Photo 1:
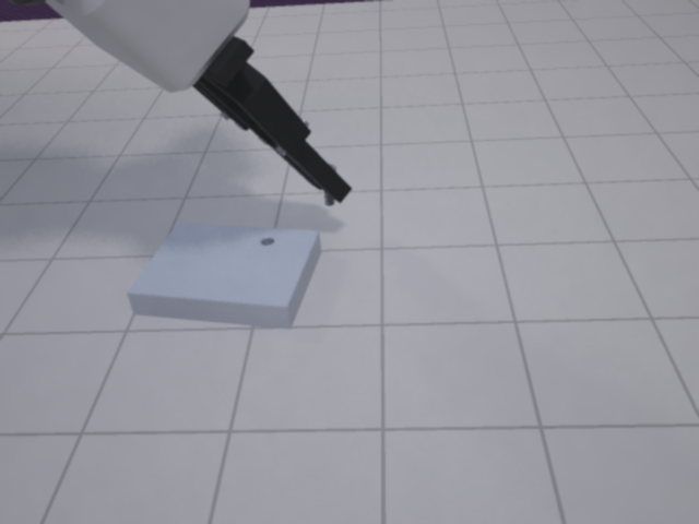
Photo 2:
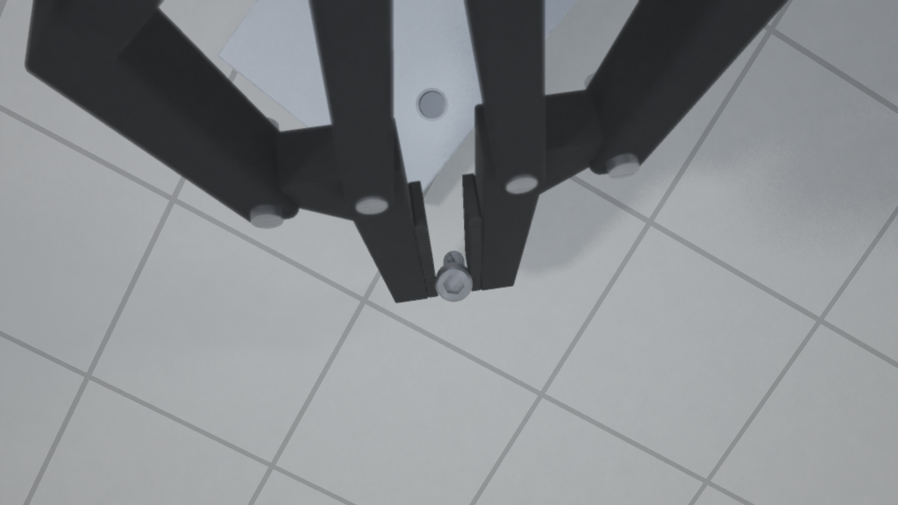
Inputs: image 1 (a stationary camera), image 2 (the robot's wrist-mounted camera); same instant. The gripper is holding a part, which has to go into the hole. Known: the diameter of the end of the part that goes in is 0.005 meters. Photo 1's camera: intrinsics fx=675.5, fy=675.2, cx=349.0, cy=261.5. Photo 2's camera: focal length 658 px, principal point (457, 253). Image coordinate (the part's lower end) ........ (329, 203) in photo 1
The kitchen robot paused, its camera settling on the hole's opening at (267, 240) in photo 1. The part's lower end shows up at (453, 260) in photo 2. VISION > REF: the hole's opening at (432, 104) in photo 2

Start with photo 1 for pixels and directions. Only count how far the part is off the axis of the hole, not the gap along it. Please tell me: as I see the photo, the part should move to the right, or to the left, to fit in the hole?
To the left
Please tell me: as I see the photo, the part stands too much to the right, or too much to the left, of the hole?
Too much to the right
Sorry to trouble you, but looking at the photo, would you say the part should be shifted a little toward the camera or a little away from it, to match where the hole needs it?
toward
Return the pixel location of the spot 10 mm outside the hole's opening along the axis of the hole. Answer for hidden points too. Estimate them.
(264, 223)
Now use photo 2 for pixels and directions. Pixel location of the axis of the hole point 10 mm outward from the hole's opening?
(431, 103)
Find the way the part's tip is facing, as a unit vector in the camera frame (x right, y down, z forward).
[0.00, -0.24, 0.97]
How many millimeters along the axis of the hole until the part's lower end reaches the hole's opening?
6 mm
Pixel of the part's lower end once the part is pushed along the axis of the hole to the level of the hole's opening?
(453, 255)
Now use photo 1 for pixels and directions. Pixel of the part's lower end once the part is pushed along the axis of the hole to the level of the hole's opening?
(330, 213)
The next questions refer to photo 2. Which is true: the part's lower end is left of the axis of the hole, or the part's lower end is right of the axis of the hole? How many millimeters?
5 mm right
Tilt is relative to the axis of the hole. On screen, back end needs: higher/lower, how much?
Higher, 2.0°
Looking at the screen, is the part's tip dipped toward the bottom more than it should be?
No
